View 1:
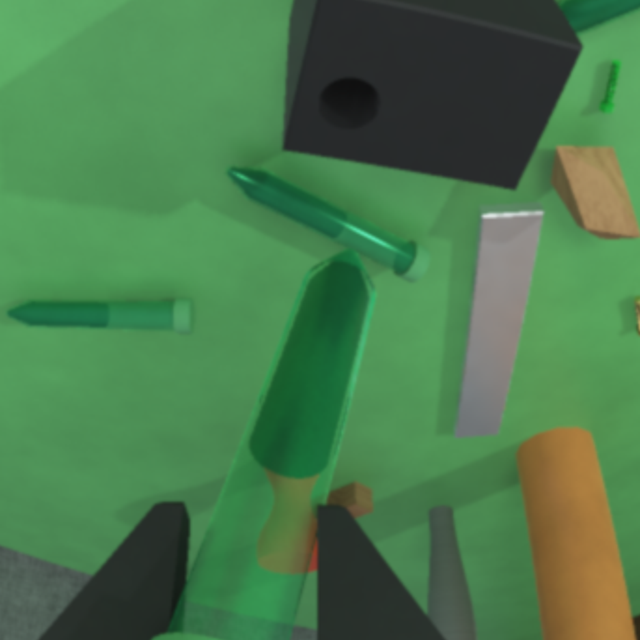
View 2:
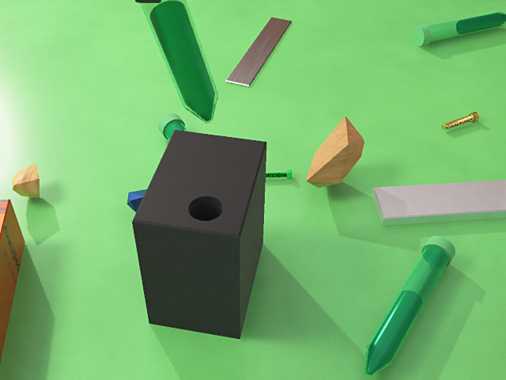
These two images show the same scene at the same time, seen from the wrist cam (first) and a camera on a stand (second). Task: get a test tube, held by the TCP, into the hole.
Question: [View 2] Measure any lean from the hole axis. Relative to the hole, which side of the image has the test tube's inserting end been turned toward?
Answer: Right
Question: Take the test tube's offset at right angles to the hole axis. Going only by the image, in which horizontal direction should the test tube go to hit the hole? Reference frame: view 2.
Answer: Leftward
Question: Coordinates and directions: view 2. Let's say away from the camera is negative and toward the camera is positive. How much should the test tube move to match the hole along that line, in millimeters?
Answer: -1.7 mm
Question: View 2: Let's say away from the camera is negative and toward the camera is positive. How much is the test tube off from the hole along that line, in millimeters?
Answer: +1.7 mm
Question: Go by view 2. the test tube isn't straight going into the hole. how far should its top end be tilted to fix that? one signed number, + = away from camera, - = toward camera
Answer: +11°
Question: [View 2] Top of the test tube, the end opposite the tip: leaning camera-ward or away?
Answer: Camera-ward
